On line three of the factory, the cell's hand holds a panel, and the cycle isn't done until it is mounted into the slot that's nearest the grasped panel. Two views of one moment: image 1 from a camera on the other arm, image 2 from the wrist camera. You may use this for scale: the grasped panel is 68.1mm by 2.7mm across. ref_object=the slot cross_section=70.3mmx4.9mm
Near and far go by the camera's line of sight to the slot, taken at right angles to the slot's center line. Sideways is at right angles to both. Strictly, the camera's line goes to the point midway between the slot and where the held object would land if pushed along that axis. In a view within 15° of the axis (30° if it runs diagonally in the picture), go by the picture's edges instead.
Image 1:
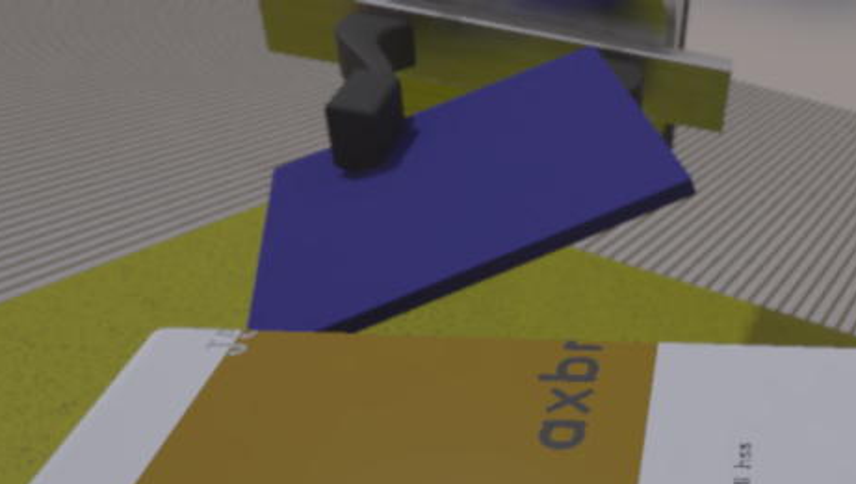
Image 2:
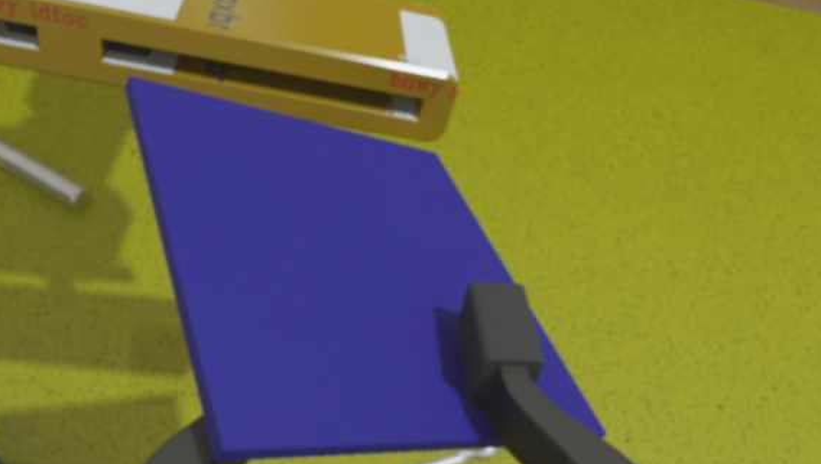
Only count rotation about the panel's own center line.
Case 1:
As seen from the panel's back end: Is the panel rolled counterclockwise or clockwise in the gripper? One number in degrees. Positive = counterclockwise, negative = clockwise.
-26

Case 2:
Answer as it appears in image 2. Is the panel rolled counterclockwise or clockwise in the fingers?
Clockwise

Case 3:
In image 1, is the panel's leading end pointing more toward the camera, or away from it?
Toward
